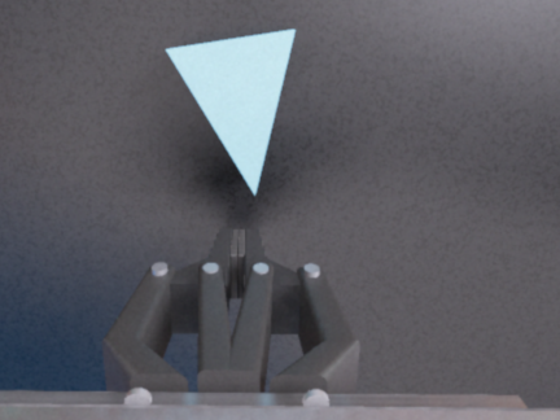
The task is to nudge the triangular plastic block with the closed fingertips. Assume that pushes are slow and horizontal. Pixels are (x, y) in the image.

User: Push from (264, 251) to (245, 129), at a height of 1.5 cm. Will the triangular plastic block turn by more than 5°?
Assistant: No.
